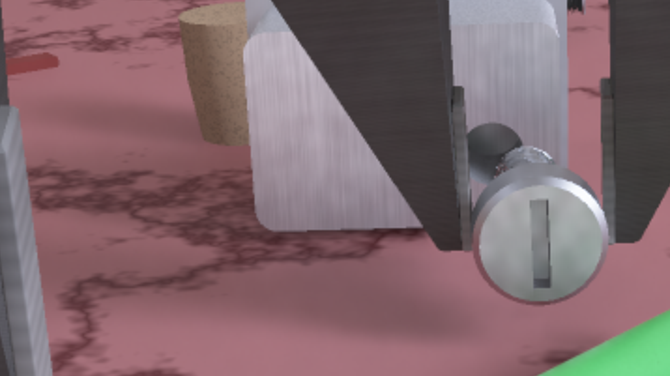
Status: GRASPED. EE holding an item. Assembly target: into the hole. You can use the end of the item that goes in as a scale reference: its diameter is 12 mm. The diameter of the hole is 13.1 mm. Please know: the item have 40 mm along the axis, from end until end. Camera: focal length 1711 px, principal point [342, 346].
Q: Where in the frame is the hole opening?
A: [491, 154]
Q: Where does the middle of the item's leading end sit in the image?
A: [525, 175]
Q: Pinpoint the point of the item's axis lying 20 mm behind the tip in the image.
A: [532, 207]
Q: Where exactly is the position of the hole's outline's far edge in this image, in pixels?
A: [493, 185]
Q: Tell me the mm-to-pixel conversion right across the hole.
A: 5.0
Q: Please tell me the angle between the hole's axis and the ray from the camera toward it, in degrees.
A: 16
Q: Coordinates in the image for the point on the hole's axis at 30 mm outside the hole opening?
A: [492, 199]
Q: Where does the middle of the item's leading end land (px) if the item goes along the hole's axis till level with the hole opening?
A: [523, 141]
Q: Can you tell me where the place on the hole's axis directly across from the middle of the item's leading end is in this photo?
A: [492, 189]
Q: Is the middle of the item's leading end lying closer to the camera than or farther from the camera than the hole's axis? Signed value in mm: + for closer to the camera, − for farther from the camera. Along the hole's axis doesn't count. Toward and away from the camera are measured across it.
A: 2
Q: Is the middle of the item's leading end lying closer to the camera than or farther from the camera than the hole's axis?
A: closer
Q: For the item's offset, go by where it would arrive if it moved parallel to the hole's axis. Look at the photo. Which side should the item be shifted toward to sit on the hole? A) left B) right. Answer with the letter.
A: A
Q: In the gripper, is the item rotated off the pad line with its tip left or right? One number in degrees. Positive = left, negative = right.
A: 4
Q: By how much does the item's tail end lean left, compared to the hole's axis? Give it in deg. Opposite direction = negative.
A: -2
